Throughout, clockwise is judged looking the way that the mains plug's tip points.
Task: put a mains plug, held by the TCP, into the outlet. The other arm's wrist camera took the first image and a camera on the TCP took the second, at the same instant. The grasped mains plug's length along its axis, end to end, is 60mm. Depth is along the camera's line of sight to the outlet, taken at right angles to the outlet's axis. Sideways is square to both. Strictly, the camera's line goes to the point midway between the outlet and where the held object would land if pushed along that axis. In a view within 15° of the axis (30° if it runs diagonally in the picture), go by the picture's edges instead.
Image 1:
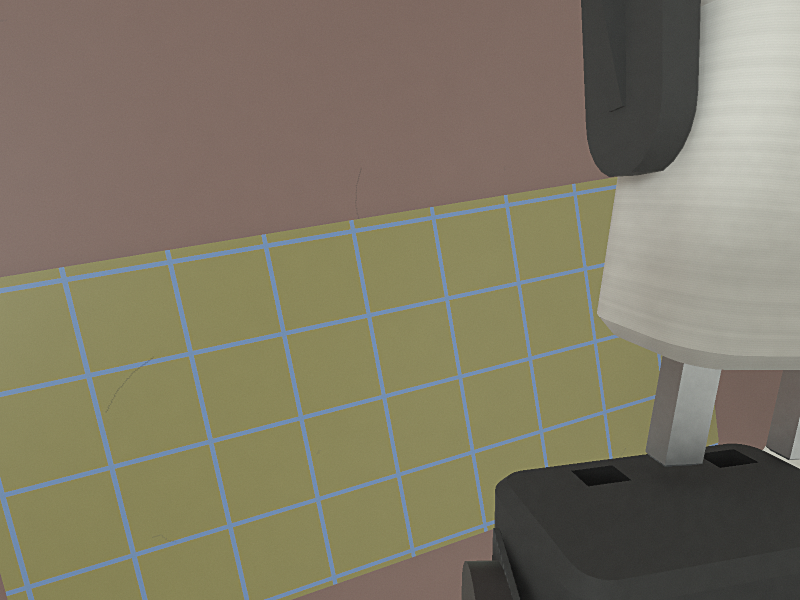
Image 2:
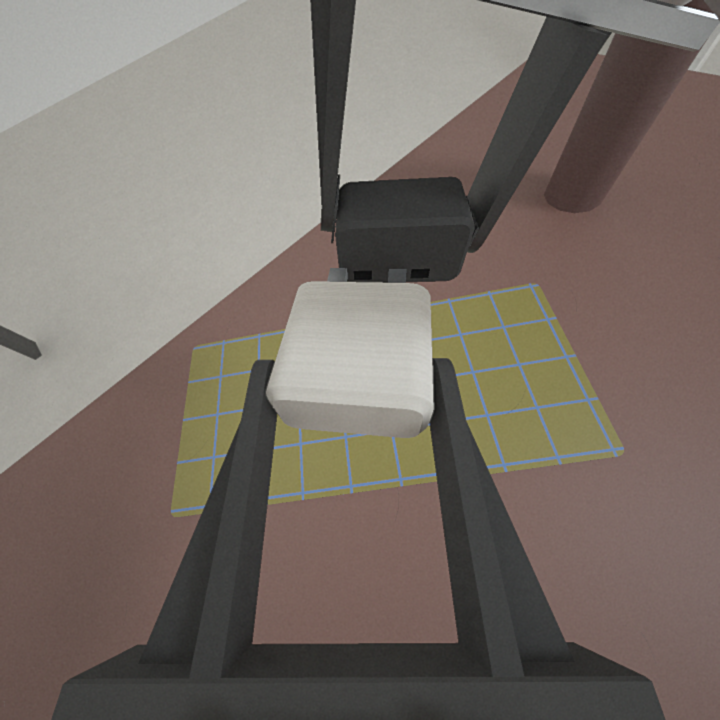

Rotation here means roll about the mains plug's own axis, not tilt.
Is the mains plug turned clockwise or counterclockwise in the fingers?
counterclockwise
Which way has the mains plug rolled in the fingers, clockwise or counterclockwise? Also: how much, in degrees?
5 deg counterclockwise
